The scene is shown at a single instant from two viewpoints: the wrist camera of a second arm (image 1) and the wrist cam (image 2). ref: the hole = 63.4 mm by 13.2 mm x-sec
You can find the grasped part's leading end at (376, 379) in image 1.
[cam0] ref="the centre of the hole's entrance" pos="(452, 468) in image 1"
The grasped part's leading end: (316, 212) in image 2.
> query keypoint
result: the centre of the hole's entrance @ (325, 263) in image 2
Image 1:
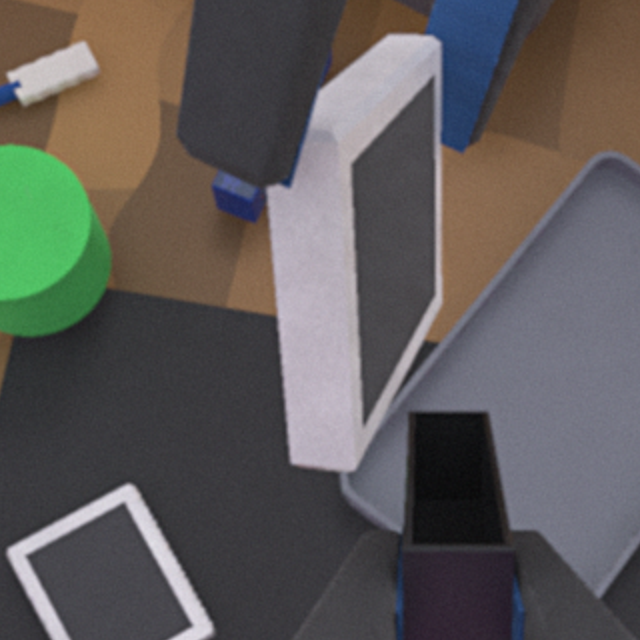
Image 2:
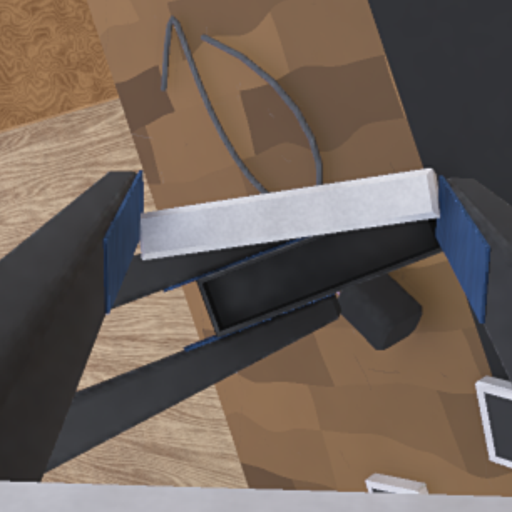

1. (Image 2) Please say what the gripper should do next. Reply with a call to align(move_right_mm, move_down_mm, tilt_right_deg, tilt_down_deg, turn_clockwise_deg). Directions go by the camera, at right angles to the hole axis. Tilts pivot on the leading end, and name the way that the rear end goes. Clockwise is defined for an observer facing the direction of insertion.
align(3.1, 12.4, 11, -3, -13)
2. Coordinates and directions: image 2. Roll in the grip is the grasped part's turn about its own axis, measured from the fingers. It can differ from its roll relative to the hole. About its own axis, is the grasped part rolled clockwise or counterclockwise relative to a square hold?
Counterclockwise
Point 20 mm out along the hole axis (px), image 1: (454, 351)
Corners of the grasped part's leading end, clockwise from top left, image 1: (396, 309), (433, 312), (349, 472), (302, 466)
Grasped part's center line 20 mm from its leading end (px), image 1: (371, 263)
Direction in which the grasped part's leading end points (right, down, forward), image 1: [0.01, 0.84, 0.54]
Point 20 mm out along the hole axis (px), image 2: (330, 263)
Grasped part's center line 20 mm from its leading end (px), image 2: (303, 213)
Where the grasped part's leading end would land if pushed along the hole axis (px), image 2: (313, 215)
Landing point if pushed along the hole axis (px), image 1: (377, 465)
